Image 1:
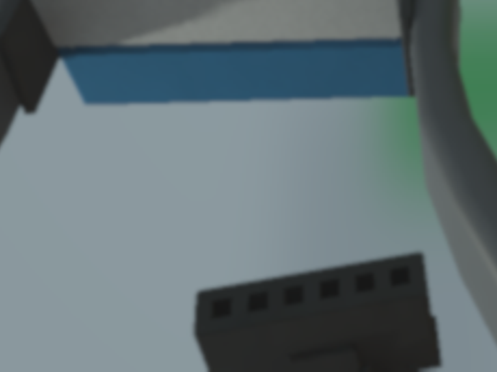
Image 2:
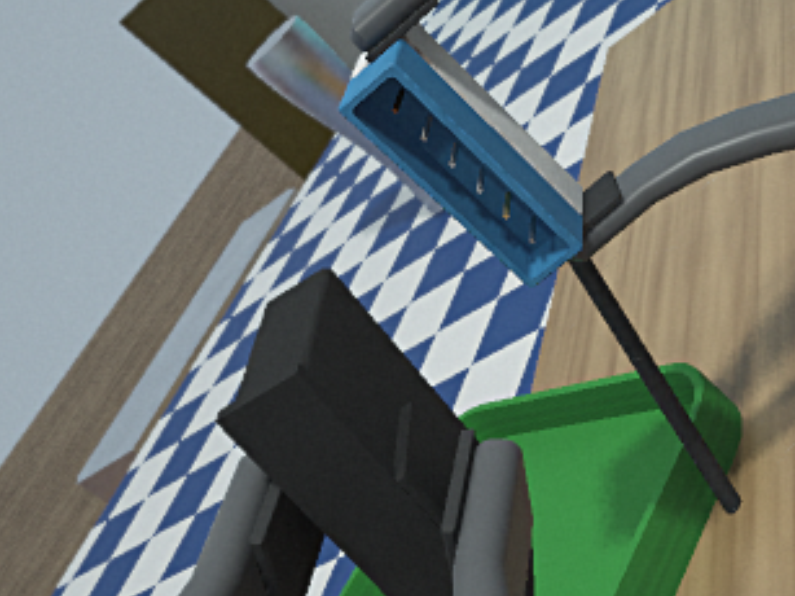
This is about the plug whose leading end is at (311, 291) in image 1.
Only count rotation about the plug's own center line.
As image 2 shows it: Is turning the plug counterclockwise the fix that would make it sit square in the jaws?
No
